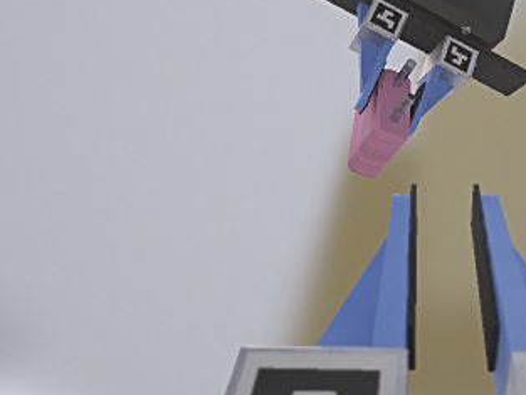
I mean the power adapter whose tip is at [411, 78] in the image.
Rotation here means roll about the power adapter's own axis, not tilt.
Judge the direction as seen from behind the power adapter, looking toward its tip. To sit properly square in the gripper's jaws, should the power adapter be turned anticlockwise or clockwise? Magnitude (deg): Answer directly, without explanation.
11° anticlockwise
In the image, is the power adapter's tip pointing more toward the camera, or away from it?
Toward
